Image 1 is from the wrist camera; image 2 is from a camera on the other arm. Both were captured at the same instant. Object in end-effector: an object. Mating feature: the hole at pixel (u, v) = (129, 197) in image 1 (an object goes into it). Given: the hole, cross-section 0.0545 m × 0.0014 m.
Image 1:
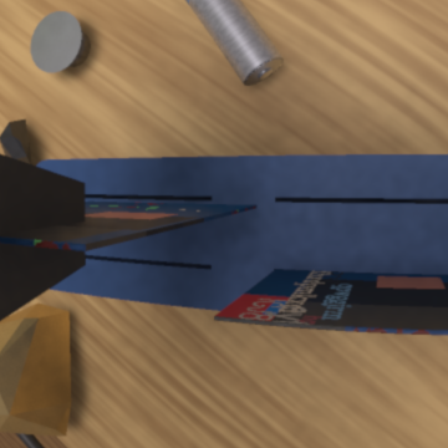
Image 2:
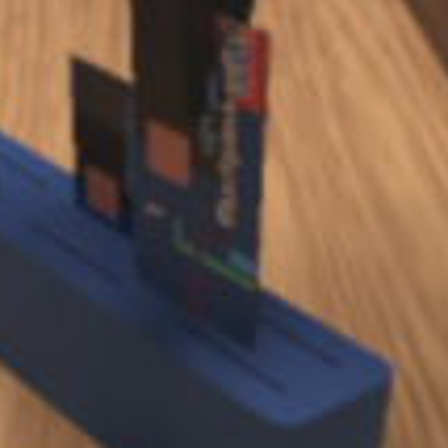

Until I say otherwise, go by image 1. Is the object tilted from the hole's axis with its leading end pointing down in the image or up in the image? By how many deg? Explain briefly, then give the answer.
Leading end at [167, 204]
30 mm back along its center line: [117, 211]
If it were straight, that would be at [115, 210]
The difference has a component of 0.5 px down in the image
At about 4.15 px/mm, that's 0.5 / 4.15 = 0.1 mm
Its back end leans asin(0.1 / 30) = 0° that way
=> 0°
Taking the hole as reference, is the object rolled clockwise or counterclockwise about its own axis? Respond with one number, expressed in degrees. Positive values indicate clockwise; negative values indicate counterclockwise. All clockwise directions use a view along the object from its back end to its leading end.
0
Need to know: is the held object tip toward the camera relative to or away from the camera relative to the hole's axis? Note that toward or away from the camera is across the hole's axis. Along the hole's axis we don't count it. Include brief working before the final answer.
Image 1: leading end at [167, 204], hole at [129, 197]
Image 2: leading end at [192, 313], hole at [220, 349]
Let g be the gap along the axis, d the offset away from image 1's camera, and s the offset downward in image 1
s ≈ 3.3 mm
In image 1 it looks -10.8 mm out along the axis: 0.48 g + 0.87 d - 0.02 s = -10.8
In image 2 it looks 10.2 mm out along the axis: 0.84 g - 0.36 d + 0.4 s = 10.2
Solving: g = 4.3 mm, d = -14.7 mm
=> Toward
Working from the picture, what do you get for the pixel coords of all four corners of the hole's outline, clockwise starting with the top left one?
[62, 193], [209, 196], [209, 201], [62, 197]
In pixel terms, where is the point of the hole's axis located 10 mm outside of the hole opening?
[113, 198]
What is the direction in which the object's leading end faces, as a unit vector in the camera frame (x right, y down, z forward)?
[0.42, 0.00, 0.91]
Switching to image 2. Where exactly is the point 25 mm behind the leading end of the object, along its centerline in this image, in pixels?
[193, 233]
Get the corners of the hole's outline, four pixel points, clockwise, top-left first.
[161, 312], [165, 310], [285, 390], [281, 392]
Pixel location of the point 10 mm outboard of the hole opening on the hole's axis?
[221, 319]
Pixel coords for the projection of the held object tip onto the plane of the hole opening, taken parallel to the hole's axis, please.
[192, 325]
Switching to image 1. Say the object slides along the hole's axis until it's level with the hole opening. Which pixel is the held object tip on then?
[173, 203]
